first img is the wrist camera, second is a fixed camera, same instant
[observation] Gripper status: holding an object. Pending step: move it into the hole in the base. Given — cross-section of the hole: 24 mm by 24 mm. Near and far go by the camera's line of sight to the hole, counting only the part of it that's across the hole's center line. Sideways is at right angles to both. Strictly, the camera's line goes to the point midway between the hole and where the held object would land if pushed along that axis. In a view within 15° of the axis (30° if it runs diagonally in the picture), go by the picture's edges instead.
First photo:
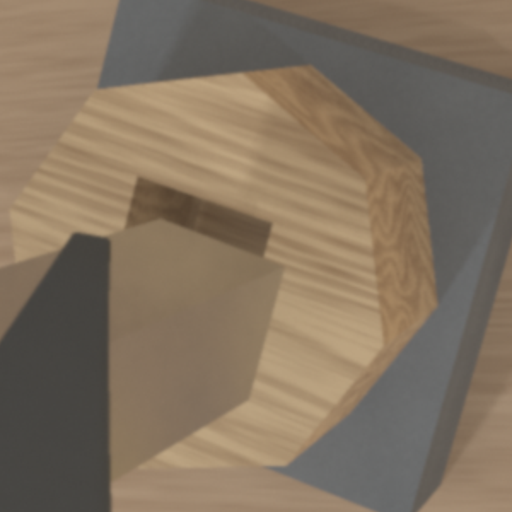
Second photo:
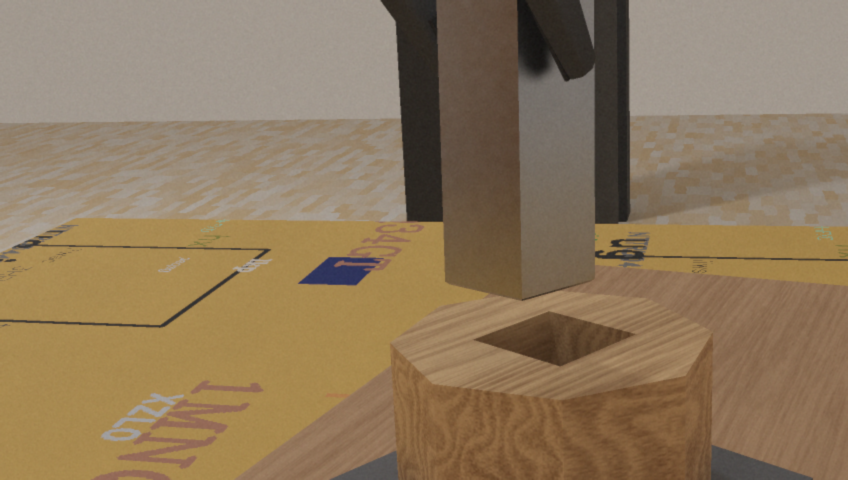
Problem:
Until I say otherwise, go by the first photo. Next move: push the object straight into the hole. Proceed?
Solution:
No. Swing the object's back end 3° toward the viewer, pivoting on its leading end. Shift the object 6 mm toward the top of the picture and 7 mm away from the viewer. Then slide it straight in.

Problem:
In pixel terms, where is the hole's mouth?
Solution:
(185, 270)

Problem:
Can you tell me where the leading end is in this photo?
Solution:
(206, 307)

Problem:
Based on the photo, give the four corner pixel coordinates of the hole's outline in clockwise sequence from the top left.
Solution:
(137, 175), (272, 222), (234, 366), (101, 316)

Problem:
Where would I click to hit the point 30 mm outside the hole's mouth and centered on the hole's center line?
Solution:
(101, 304)

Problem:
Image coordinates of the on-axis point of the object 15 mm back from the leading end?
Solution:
(159, 328)

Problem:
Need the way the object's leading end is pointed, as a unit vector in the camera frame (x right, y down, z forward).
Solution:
[0.39, -0.06, 0.92]

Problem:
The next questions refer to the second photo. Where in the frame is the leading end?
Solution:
(519, 282)

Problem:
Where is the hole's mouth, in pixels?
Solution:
(554, 336)

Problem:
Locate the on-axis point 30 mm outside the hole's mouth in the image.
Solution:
(551, 195)

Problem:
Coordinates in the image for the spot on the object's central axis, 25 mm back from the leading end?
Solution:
(517, 158)

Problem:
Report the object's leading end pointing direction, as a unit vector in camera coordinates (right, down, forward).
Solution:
[0.03, 0.98, 0.20]

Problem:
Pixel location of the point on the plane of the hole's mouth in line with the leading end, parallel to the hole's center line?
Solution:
(521, 349)

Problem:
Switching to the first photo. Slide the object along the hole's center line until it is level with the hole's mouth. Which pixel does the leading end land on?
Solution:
(240, 291)
